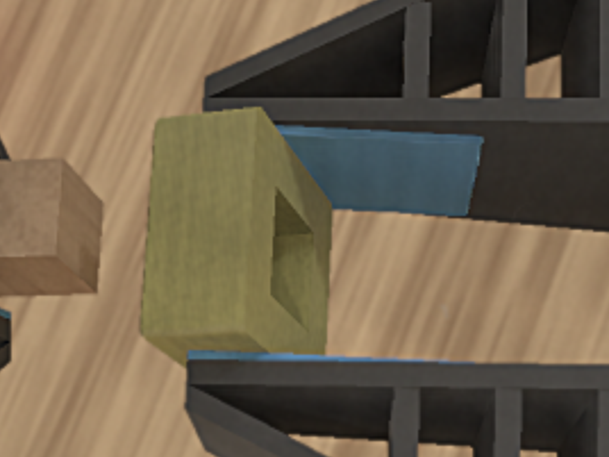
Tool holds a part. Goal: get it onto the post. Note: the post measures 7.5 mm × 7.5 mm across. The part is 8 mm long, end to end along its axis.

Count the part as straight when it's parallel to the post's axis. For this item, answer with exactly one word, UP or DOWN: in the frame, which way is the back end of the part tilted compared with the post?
UP
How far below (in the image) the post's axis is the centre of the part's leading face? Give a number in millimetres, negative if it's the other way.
+3.3
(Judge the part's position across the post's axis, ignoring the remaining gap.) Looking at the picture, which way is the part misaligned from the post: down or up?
Down
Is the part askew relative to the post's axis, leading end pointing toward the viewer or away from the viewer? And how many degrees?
Away, 5.6°
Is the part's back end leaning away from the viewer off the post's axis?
No
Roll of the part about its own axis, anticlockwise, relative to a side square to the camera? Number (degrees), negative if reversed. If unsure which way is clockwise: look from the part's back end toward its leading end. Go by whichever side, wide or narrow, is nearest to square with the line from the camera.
-23.9
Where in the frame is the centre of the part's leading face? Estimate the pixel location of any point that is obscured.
(195, 269)
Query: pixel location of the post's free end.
(80, 228)
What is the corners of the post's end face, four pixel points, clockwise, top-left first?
(63, 157), (104, 203), (97, 294), (55, 255)
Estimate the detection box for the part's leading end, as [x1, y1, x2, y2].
[136, 113, 243, 404]
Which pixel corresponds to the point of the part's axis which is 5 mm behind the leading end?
(257, 264)
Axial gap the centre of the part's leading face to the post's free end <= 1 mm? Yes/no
No
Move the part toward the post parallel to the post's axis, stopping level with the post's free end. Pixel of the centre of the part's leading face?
(85, 273)
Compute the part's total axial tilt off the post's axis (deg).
6.0°
